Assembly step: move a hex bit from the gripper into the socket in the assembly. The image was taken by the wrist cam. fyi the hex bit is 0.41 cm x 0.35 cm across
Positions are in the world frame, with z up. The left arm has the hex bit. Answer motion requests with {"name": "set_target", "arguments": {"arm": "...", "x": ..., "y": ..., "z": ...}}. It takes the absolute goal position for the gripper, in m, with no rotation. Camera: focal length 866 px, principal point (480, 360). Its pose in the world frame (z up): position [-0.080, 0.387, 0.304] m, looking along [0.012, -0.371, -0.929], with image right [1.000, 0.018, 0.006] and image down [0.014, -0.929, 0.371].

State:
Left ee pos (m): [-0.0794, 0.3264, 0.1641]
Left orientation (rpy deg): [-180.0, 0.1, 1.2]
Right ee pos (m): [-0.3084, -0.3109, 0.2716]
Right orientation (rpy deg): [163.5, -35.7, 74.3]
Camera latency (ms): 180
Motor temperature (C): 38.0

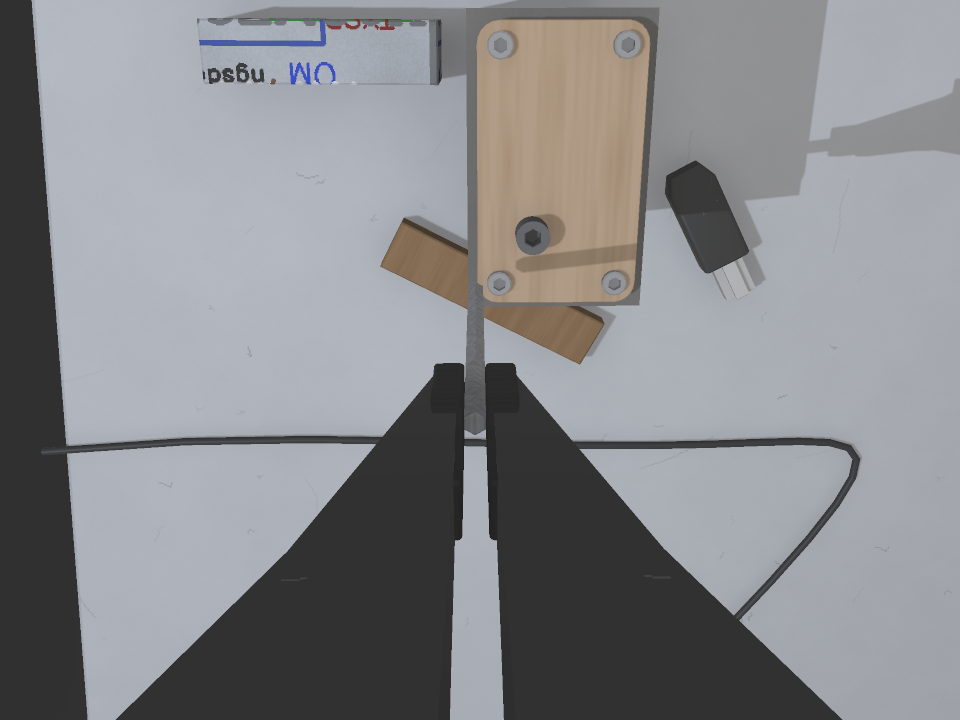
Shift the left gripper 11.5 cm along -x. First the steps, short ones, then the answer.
Now at [-0.0794, 0.3264, 0.1641]
Move by [-0.1150, 0.0000, 0.0000]
x: -0.0794 - 0.1150 = -0.1944
y: 0.3264 + 0.0000 = 0.3264
z: 0.1641 + 0.0000 = 0.1641
Answer: {"name": "set_target", "arguments": {"arm": "left", "x": -0.1944, "y": 0.3264, "z": 0.1641}}
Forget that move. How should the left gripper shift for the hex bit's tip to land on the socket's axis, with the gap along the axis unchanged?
{"name": "set_target", "arguments": {"arm": "left", "x": -0.0654, "y": 0.3364, "z": 0.1641}}
